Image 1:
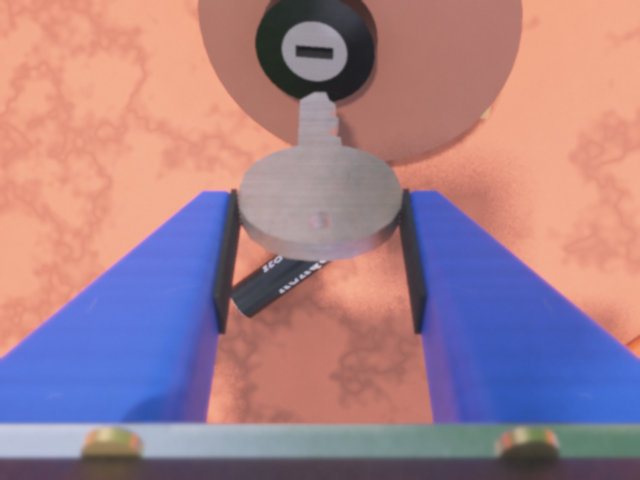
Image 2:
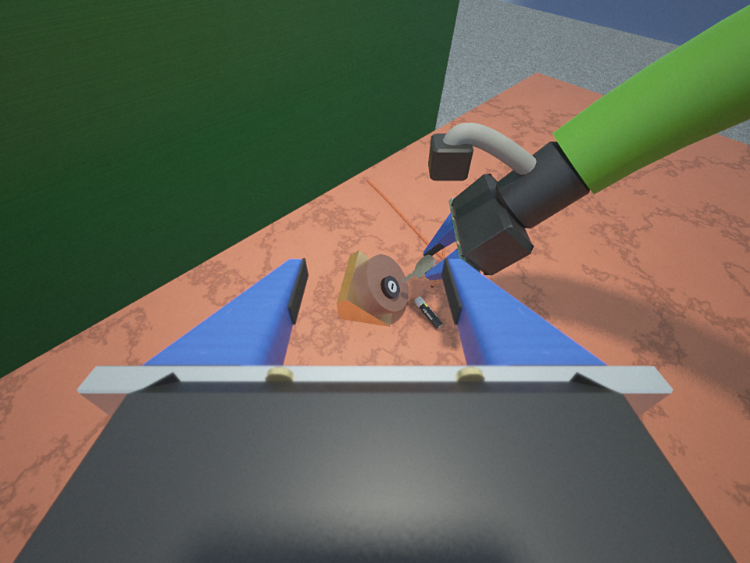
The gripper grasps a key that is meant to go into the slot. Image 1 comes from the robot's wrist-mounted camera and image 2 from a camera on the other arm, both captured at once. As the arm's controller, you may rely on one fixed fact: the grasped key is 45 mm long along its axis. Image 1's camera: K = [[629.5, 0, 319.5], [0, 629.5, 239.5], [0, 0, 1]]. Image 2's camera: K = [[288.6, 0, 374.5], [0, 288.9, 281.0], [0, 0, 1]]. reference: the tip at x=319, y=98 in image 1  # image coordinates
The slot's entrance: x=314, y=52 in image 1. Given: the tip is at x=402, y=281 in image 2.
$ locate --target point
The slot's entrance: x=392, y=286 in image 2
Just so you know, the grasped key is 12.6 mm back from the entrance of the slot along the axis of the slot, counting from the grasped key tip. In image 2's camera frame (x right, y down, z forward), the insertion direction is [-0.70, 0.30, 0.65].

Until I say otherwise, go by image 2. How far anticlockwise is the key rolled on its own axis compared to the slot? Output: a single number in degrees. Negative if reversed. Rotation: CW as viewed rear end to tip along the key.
0
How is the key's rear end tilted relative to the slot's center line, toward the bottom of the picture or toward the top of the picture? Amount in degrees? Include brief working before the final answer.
Tip at x=402, y=281
30 mm back along its center line: x=423, y=267
If it were straight, that would be at x=425, y=272
The difference has a component of 5.5 px toward the top of the picture
At about 0.98 px/mm, that's 5.5 / 0.98 = 5.6 mm
Its rear end leans asin(5.6 / 30) = 11° that way, so its tip points toward the bottom of the picture
Answer: 11° up
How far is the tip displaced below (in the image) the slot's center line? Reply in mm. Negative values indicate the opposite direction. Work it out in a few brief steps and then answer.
Tip at x=402, y=281, slot at x=392, y=286
Gap along the axis ≈ 12.6 mm
Pushed straight in, it lands at x=394, y=285
Its miss has a component of 0.6 px toward the top of the picture
Scale that way ≈ 0.9 px/mm
Offset = 0.6 / 0.9 = 0.7 mm
Answer: -0.7
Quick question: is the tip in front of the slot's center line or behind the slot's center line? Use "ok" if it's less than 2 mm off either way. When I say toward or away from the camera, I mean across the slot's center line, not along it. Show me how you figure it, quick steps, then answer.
Image 2: tip at x=402, y=281, slot at x=392, y=286
Image 1: tip at x=319, y=98, slot at x=314, y=52
Let g be the gap along the axis, d the offset away from image 2's camera, and s the offset downward in image 2
s ≈ -0.6 mm
In image 2 it looks 12.3 mm out along the axis: 0.79 g + 0.61 d = 12.3
In image 1 it looks 3.7 mm across the axis (right is positive): 0.87 d - 0.5 s = 3.7
Solving: g = 12.6 mm, d = 3.9 mm
Answer: behind
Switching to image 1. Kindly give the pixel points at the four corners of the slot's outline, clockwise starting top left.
x=295, y=44, x=333, y=47, x=333, y=59, x=295, y=56
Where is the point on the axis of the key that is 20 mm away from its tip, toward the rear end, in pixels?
x=319, y=155
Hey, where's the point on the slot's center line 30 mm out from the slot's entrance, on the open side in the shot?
x=286, y=143
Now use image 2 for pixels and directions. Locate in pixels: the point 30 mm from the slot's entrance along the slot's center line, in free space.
x=413, y=278
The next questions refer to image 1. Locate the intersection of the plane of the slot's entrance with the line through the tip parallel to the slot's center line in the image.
x=329, y=63
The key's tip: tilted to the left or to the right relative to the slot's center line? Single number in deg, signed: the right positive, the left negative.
-7
